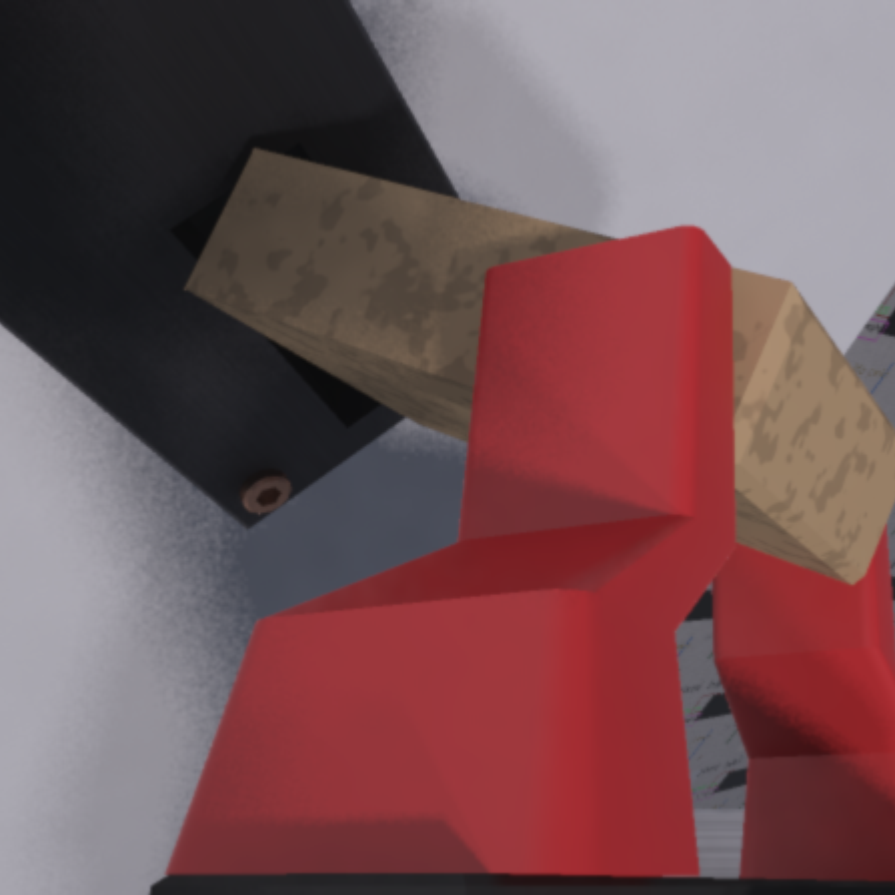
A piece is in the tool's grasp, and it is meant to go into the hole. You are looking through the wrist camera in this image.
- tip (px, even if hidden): (338, 300)
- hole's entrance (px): (326, 301)
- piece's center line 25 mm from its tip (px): (520, 358)
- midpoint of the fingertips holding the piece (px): (718, 383)
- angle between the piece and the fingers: 65°
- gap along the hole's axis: 5.3 mm
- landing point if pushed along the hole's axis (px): (318, 272)
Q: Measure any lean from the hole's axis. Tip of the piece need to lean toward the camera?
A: Yes
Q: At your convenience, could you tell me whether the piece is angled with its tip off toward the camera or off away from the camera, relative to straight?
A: Away
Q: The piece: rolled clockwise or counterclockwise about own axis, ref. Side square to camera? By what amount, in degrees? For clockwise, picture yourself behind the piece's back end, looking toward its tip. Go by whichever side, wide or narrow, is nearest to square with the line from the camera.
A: 12° clockwise
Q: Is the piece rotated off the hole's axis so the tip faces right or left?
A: left
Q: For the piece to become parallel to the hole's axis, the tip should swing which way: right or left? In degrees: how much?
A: 26° right
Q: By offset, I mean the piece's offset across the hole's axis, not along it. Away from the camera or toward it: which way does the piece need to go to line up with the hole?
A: away
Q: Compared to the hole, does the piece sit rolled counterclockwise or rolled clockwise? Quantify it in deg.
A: 14° counterclockwise
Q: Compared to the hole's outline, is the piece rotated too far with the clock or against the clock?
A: against
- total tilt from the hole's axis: 27°
